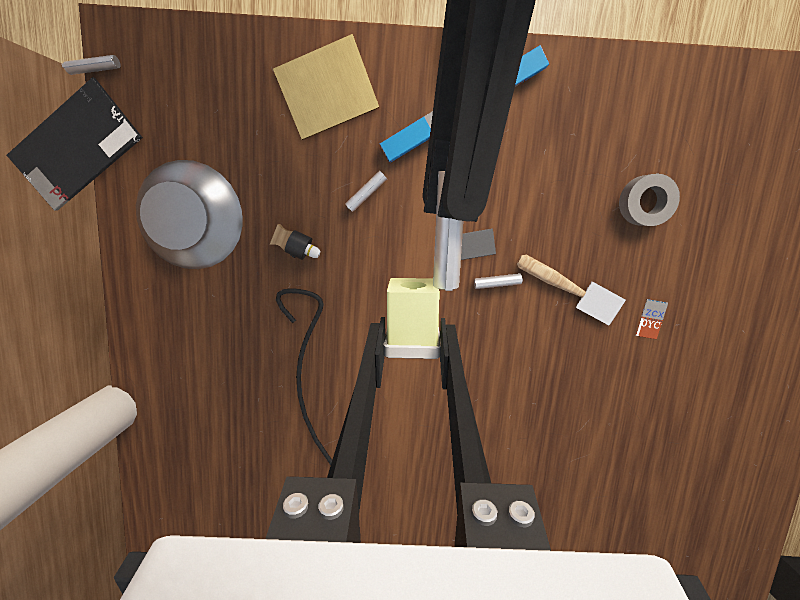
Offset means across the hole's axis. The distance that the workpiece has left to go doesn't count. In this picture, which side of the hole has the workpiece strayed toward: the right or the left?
It has strayed toward the right.
